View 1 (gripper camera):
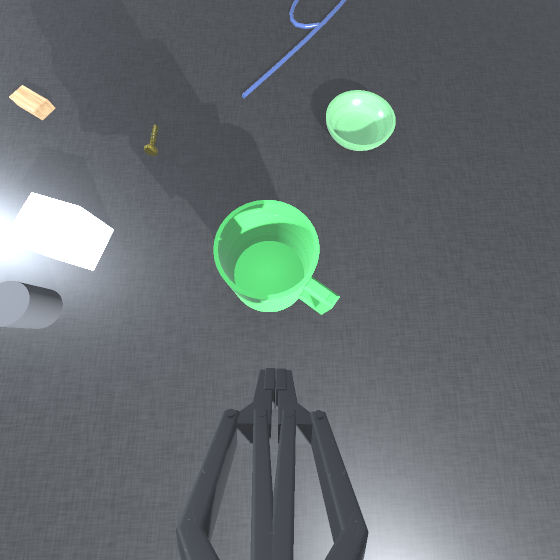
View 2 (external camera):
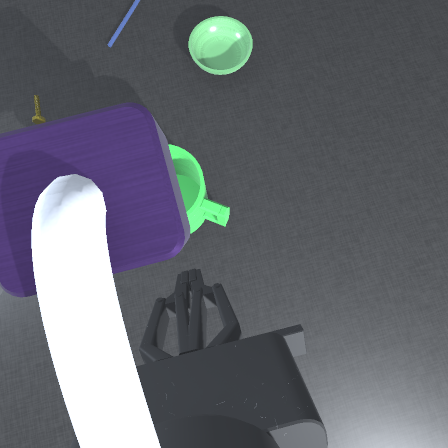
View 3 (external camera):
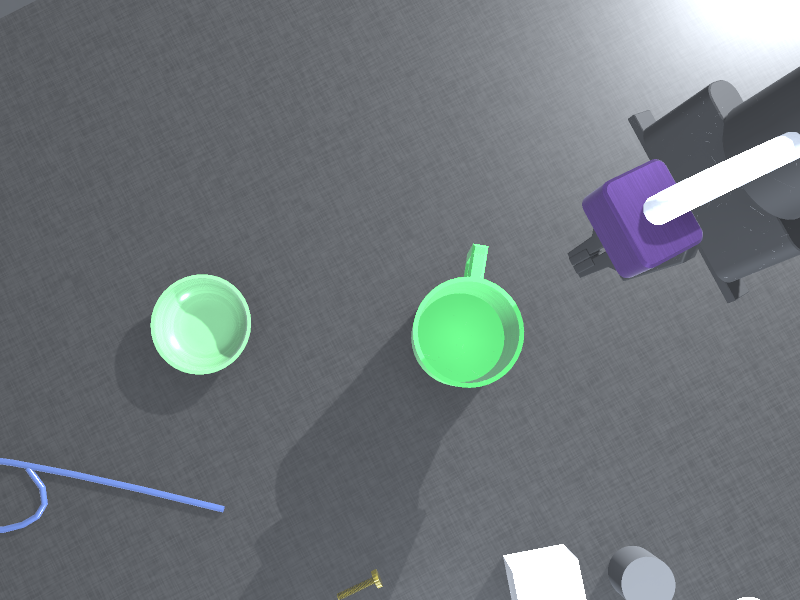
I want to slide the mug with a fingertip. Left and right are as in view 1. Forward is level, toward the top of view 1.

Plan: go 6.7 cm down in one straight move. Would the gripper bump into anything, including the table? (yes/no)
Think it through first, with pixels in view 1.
Path of the gripper's tip: (275, 378) to (275, 367)
Height above the table: 9.2 cm to 2.5 cm
Nothing is in the way.
Answer: no
